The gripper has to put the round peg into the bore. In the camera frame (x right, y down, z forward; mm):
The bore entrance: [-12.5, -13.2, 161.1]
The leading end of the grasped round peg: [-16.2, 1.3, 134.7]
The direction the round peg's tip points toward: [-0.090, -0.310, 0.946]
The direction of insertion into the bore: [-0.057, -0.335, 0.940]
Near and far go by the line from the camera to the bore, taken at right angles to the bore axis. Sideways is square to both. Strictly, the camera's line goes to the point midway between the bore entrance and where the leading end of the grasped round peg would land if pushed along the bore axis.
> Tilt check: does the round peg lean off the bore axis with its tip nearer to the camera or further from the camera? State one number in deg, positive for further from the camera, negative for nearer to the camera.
2

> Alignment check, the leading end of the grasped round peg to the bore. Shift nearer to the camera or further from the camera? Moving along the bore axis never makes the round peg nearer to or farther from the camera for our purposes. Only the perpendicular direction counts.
Nearer

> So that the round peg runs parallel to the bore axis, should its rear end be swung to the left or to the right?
Left

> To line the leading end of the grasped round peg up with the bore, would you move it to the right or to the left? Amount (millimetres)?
5 mm right
